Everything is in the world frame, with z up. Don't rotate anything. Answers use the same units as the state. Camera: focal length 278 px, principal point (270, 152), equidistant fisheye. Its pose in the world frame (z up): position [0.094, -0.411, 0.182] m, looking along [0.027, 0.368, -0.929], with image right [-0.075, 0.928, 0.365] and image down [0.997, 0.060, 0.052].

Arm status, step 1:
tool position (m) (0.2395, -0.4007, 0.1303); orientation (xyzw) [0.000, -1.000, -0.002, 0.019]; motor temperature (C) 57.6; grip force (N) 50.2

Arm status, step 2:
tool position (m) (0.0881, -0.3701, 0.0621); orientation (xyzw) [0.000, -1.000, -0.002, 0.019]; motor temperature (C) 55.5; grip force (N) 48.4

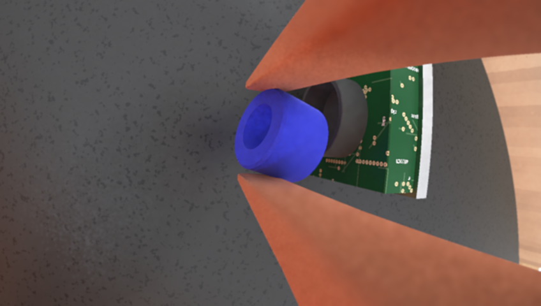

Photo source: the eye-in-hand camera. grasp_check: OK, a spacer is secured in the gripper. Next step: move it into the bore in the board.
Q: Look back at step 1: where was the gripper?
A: (0.2395, -0.4007, 0.1303)
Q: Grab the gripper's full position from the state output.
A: (0.0881, -0.3701, 0.0621)
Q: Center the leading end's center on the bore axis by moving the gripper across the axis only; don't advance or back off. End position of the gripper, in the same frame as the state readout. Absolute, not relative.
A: (0.0716, -0.3701, 0.0521)
